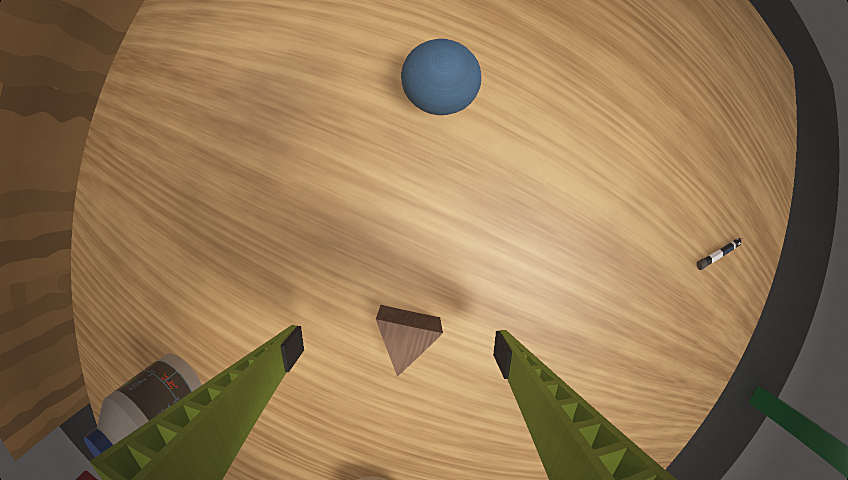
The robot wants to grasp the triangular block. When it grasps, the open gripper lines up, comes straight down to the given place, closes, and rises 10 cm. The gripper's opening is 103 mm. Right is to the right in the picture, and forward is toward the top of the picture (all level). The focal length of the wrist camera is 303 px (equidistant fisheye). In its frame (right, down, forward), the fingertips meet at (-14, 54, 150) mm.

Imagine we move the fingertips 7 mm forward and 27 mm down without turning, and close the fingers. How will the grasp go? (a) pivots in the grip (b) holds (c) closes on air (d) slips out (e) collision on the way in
b

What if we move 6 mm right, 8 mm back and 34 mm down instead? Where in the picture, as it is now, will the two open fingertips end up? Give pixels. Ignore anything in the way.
(331, 327) and (490, 329)

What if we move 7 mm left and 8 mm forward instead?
(289, 324) and (482, 330)

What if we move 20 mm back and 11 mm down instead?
(314, 359) and (487, 363)

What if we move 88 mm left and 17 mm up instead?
(169, 333) and (320, 358)

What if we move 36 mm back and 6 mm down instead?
(315, 385) and (486, 390)
